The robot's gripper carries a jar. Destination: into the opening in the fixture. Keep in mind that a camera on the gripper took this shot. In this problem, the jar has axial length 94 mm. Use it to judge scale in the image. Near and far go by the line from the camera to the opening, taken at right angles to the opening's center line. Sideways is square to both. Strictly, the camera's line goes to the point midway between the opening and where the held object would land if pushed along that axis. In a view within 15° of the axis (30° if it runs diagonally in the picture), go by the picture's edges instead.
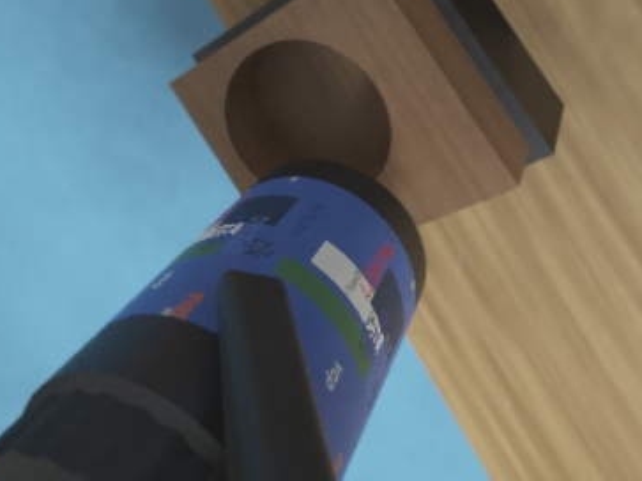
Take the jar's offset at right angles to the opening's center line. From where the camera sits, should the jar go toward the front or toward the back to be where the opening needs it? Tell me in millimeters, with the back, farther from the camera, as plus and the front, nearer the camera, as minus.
-6 mm
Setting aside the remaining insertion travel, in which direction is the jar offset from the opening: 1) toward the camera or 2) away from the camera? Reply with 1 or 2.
2
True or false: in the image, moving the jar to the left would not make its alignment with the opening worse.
True
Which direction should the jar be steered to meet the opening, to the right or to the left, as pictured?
It should be steered to the left.
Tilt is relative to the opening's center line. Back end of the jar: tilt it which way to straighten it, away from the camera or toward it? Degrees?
Away from the camera, 2°
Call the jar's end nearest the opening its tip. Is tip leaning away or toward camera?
away
